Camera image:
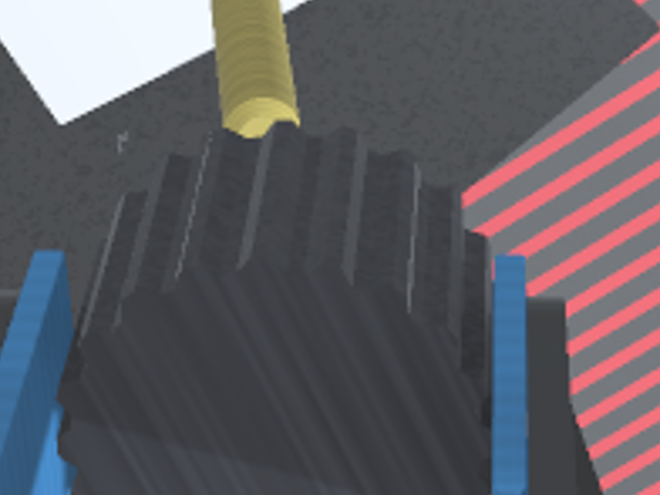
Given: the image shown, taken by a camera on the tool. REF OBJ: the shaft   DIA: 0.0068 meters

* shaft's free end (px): [263, 138]
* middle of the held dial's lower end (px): [297, 297]
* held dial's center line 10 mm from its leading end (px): [287, 372]
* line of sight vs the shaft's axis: 30.2 degrees
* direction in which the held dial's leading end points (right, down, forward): [0.01, -0.53, 0.85]
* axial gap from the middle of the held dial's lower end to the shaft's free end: 30.1 mm
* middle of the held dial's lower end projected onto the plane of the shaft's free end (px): [270, 106]
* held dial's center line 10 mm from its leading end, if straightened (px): [308, 374]
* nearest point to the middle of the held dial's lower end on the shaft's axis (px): [288, 332]
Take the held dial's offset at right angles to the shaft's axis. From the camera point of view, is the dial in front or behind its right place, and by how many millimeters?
In front, 3.1 mm
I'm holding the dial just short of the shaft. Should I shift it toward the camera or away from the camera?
I should shift it away from the camera.
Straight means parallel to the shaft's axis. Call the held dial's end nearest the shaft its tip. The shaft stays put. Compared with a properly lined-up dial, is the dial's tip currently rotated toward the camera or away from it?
The tip is rotated 1.9° away from the camera.
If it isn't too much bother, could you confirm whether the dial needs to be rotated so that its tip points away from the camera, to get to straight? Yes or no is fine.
No
